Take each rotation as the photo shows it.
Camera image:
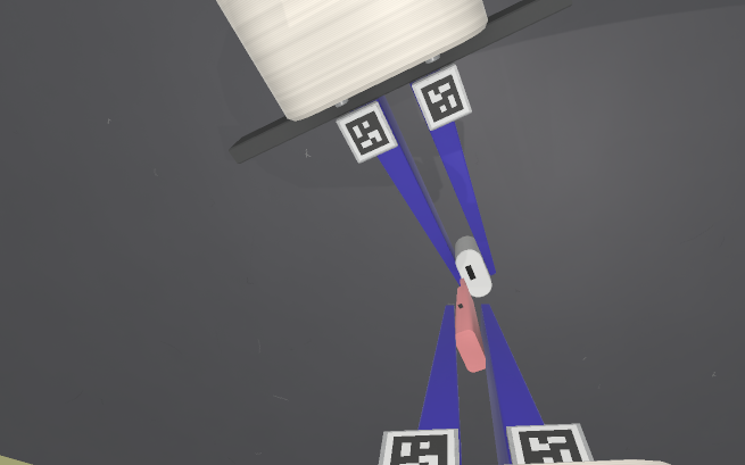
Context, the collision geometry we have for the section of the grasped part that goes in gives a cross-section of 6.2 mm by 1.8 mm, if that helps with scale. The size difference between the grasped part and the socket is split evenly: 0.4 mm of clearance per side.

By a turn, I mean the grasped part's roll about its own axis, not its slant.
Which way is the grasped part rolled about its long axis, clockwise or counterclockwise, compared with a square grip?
Counterclockwise
